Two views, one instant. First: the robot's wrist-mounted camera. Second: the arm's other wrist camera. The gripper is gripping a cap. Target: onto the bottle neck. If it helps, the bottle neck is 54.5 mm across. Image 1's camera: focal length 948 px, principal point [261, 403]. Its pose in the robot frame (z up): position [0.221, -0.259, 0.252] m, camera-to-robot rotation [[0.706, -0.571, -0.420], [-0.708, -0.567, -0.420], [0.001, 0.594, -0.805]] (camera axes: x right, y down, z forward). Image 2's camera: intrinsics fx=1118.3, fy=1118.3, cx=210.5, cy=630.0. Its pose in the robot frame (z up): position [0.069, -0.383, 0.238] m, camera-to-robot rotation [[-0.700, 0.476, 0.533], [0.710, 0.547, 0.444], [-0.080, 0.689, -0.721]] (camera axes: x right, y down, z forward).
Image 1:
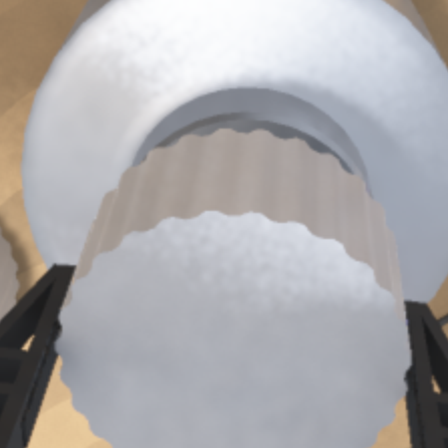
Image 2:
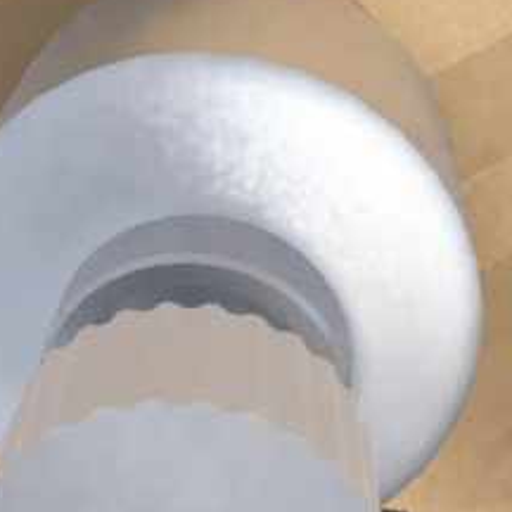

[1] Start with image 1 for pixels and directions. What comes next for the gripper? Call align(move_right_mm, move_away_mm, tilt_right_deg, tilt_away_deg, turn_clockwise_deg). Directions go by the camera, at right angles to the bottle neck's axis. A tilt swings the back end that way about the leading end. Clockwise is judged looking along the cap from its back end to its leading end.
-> align(1.0, 1.9, 2, -4, 0)
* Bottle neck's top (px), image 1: [247, 242]
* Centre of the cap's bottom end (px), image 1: [242, 275]
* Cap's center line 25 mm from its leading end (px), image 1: [234, 354]
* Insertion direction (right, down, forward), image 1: [0.00, -0.59, 0.80]
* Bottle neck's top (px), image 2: [193, 406]
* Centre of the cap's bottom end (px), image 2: [188, 477]
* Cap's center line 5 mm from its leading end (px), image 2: [187, 494]
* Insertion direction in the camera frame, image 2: [0.08, -0.69, 0.72]
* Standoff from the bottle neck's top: 17.9 mm
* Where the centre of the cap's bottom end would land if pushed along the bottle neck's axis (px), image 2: [198, 416]
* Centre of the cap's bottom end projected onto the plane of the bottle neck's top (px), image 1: [243, 234]

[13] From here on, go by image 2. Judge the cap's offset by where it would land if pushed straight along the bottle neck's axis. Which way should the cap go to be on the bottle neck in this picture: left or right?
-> left

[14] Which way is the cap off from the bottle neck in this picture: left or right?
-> right

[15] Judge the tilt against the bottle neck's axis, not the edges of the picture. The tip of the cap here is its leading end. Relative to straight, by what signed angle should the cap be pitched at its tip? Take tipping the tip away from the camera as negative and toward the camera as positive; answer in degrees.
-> +4°

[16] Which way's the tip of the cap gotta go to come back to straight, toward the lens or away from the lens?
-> Toward
